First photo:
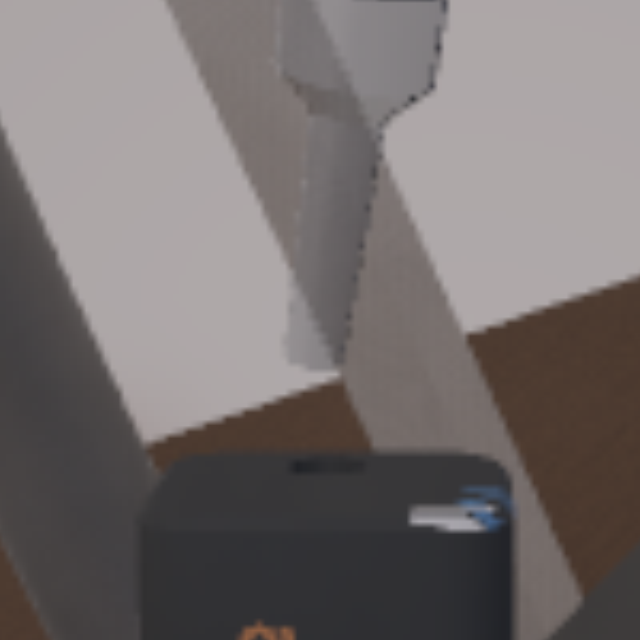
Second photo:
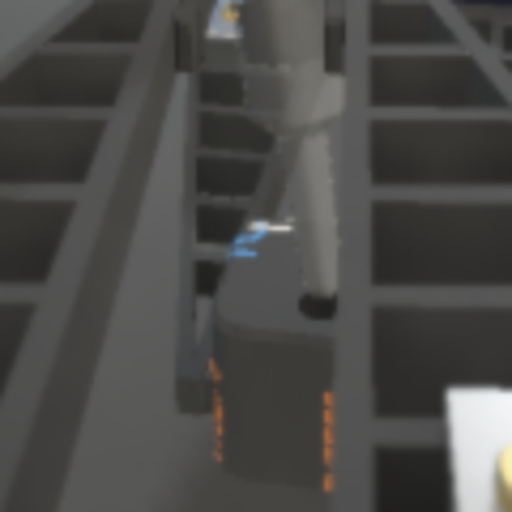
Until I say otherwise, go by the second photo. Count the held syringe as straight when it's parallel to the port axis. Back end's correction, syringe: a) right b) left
a
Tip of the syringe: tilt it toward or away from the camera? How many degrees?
Away, 13°
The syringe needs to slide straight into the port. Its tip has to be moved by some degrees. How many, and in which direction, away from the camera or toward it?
13 degrees, away from the camera.
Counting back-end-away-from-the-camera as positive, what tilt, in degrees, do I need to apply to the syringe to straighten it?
-13 degrees
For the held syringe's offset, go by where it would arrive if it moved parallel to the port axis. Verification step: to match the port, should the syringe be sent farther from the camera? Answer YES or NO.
YES
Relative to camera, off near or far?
Near
